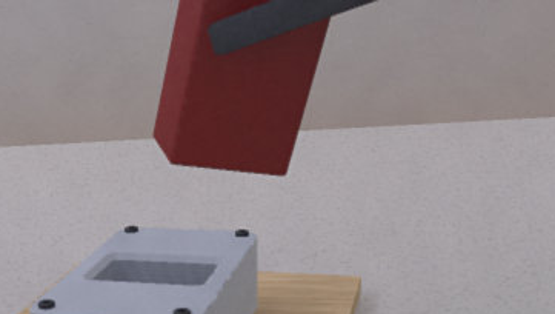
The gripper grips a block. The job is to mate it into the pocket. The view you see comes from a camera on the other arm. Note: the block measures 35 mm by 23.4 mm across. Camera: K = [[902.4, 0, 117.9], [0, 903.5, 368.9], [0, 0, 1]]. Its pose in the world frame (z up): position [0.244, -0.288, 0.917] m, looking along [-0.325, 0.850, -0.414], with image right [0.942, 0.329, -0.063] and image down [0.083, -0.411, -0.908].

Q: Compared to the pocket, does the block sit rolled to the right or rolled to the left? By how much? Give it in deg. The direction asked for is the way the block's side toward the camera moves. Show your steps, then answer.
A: Across its leading end, its midline runs from (162, 150) to (271, 162)
Matched to the pocket, that would run from (163, 141) to (274, 172)
So it's rolled about 31° to the right
=> right, 31°
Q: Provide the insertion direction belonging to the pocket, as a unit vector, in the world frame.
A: [0.00, 0.00, -1.00]
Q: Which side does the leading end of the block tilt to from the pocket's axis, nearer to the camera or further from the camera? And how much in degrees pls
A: further, 7°
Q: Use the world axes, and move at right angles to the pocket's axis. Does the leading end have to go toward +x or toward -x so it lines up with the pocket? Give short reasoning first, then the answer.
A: Move to the right ≈ -20.2 mm, along [0.96, 0.27, 0.00]
Move further from the camera ≈ 6.5 mm, along [-0.27, 0.96, 0.00]
x: -20.2 × 0.96 + 6.5 × -0.27 = -21.1 mm
=> -x
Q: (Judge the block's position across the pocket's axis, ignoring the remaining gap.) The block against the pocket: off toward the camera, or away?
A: toward the camera
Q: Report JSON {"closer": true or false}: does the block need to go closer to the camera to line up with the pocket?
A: {"closer": false}
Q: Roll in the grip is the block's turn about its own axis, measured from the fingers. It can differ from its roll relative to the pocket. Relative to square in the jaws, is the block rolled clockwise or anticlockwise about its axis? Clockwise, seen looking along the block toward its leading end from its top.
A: anticlockwise
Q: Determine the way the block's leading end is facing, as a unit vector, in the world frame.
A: [-0.26, 0.04, -0.96]
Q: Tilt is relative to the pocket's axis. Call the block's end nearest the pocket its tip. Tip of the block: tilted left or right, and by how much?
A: Left by 14°
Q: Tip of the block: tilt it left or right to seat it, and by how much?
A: Right by 14°
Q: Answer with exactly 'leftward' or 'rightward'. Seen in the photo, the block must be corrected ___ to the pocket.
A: leftward
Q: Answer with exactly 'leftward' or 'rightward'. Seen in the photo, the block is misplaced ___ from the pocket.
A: rightward
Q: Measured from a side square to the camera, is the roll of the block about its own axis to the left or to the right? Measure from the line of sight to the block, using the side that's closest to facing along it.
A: right
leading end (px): (217, 156)
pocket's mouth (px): (154, 267)
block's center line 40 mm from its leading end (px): (252, 12)
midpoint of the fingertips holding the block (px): (228, 34)
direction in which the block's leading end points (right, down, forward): [-0.17, 0.84, 0.52]
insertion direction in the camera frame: [0.06, 0.91, 0.41]
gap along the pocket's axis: 34.8 mm
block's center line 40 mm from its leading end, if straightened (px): (215, 8)
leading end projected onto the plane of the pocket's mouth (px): (219, 271)
